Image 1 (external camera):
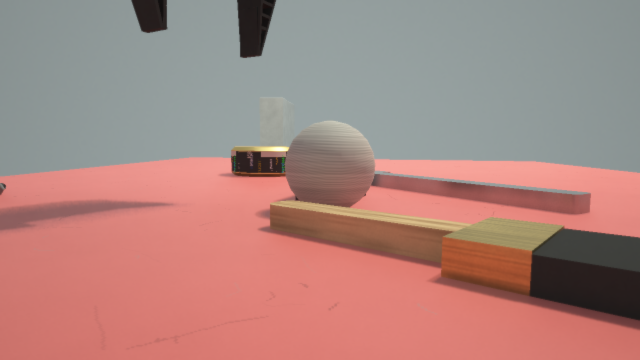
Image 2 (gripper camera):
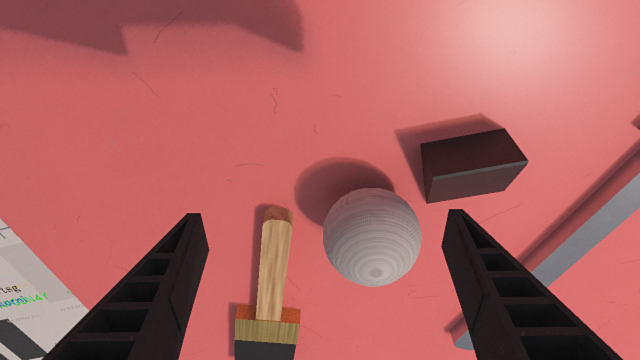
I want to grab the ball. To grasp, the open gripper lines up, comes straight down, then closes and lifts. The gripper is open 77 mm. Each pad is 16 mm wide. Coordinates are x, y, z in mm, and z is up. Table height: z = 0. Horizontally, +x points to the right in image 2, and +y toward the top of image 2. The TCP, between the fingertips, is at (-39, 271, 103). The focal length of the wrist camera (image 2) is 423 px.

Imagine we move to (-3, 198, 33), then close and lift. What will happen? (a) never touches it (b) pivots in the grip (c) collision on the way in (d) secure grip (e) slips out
d

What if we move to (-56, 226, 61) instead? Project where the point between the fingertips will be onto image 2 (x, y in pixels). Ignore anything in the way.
(287, 240)

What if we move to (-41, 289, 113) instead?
(317, 207)

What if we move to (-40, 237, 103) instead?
(322, 299)

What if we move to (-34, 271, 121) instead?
(344, 273)
